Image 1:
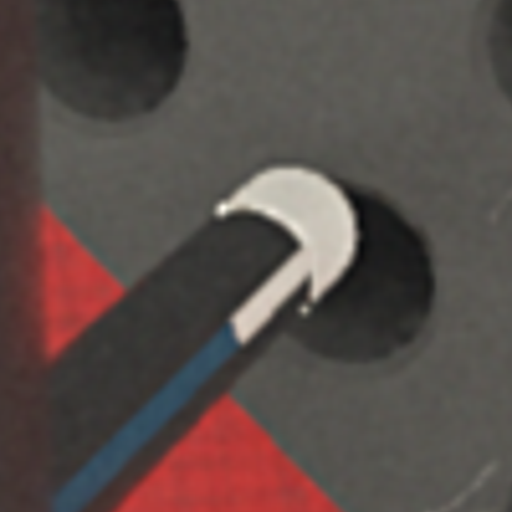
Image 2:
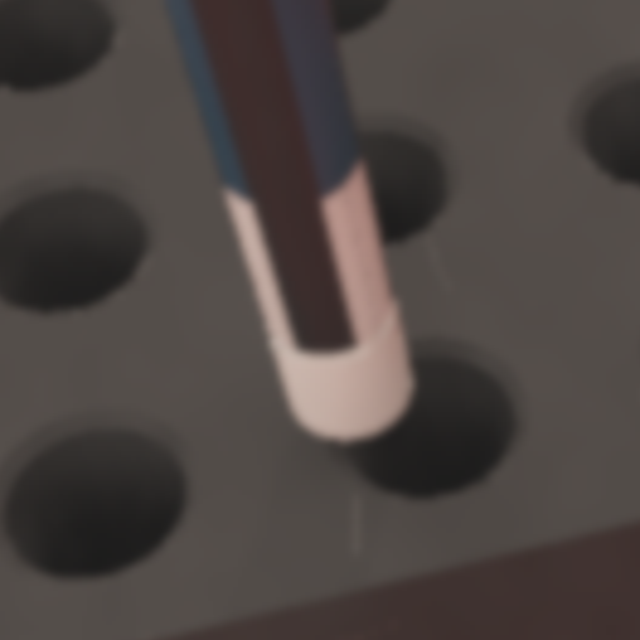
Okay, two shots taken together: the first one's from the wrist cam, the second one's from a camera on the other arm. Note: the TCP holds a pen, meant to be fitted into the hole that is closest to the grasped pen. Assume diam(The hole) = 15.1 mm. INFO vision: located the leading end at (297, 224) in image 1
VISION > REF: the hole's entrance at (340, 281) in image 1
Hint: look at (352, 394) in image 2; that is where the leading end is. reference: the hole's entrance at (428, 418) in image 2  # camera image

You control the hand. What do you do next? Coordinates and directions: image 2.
Shift the pen 0.58 cm right and 0.21 cm closer to the camera. Then push it straight in.
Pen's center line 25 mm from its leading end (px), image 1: (198, 320)
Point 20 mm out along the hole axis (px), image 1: (268, 360)
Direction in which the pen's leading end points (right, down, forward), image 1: [0.44, -0.19, 0.88]
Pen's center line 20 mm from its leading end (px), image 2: (313, 248)
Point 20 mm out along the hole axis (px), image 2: (398, 277)
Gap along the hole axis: 0.29 cm
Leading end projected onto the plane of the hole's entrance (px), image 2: (357, 413)
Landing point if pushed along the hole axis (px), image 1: (307, 214)

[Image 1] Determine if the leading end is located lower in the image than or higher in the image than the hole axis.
Higher

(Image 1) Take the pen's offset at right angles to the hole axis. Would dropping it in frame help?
Yes
